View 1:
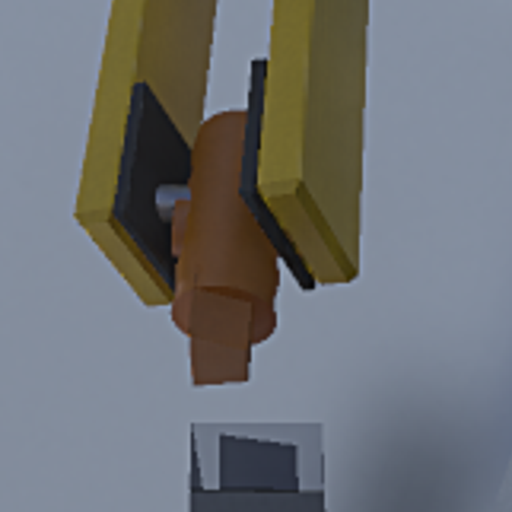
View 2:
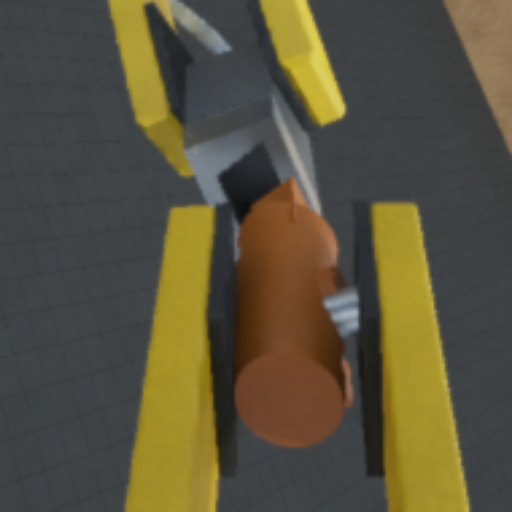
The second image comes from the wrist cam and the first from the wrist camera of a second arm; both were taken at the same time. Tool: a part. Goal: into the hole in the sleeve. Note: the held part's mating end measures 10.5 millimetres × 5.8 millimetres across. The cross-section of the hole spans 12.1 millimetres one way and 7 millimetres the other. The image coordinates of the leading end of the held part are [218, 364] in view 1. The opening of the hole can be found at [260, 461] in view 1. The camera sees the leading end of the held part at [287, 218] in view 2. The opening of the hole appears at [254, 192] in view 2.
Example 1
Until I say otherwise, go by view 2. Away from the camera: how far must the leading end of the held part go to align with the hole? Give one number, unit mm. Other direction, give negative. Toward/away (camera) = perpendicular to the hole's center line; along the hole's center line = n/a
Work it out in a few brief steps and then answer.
View 2: tip at [287, 218], hole at [254, 192]
View 1: tip at [218, 364], hole at [260, 461]
Let g be the gap along the axis, d the offset away from view 2's camera, and s the offset to the right in view 2
s ≈ 3.6 mm
In view 2 it looks 3.1 mm out along the axis: 0.51 g + 0.86 d - 0.02 s = 3.1
In view 1 it looks 9.3 mm out along the axis: 0.91 g - 0.38 d - 0.13 s = 9.3
Solving: g = 9.8 mm, d = -2.1 mm
=> 2.1

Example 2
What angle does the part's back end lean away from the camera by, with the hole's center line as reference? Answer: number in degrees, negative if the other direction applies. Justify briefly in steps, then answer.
If it were straight, the part would be seen about 32° from end-on
It's seen about 35° from end-on
Its back end leans 35 - 32 = 3° farther from the camera, so its tip points closer to the camera
=> 3

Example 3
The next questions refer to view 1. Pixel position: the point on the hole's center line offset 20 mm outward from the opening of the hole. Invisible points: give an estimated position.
[260, 280]

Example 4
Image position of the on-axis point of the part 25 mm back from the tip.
[239, 164]

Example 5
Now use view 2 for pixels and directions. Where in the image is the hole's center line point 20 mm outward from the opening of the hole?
[261, 291]

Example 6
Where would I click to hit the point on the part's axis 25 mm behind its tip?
[288, 376]

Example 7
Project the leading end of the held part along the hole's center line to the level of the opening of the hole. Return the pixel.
[282, 173]

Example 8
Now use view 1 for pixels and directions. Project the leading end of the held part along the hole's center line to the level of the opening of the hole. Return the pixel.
[217, 456]

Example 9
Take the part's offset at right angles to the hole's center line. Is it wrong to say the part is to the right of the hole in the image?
Yes

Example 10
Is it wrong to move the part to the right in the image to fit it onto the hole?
No
